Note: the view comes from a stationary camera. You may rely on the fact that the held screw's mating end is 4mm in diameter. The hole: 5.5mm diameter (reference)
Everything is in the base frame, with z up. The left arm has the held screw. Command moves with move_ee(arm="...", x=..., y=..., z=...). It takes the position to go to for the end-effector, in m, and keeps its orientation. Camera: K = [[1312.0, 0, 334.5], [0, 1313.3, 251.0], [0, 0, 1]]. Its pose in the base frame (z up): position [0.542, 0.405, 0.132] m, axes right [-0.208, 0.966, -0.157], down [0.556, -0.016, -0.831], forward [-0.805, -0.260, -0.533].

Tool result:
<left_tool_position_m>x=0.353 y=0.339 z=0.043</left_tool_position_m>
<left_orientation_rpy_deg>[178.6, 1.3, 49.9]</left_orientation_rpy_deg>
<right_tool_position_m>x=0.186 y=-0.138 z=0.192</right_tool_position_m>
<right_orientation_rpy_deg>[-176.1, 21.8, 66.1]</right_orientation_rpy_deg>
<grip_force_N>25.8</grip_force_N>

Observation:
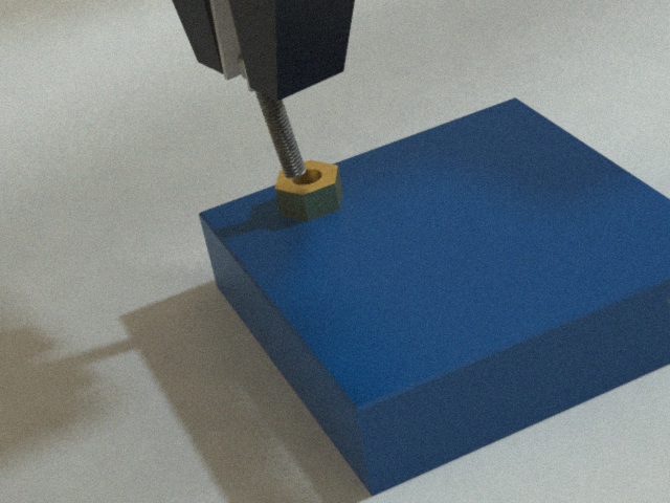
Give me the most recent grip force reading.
25.8 N
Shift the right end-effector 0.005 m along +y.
move_ee(arm="right", x=0.186, y=-0.133, z=0.192)
